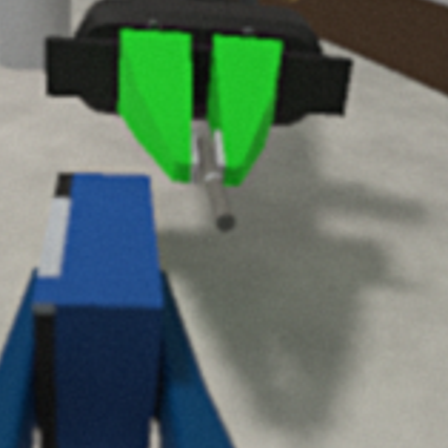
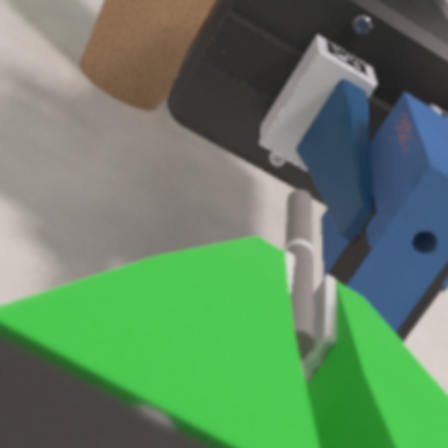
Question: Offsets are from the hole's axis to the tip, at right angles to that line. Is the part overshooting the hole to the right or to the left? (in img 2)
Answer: left
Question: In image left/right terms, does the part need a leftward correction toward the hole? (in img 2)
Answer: No
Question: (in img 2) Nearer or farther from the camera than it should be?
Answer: nearer
